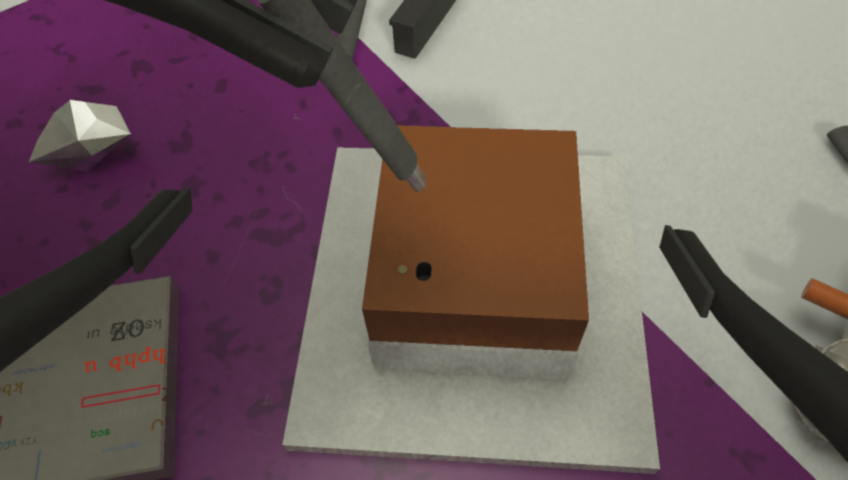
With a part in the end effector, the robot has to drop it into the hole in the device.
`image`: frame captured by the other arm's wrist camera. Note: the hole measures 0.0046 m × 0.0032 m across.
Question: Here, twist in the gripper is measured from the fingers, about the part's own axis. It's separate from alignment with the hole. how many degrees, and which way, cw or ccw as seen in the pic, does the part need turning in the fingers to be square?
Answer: 7° cw
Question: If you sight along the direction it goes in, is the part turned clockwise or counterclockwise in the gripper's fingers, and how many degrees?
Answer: Counterclockwise, 7 degrees
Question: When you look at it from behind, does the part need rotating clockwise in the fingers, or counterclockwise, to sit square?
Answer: clockwise
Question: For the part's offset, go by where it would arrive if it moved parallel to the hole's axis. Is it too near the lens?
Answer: No
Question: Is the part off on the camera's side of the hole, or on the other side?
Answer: the other side
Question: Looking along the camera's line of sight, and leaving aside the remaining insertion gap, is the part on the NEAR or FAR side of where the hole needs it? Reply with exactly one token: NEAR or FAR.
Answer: FAR
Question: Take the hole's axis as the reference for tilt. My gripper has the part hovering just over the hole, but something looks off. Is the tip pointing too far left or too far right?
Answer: Too far right.
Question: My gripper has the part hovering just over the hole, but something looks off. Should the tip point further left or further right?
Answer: Further left.
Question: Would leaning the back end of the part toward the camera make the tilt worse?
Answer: No
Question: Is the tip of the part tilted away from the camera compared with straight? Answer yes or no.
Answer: no
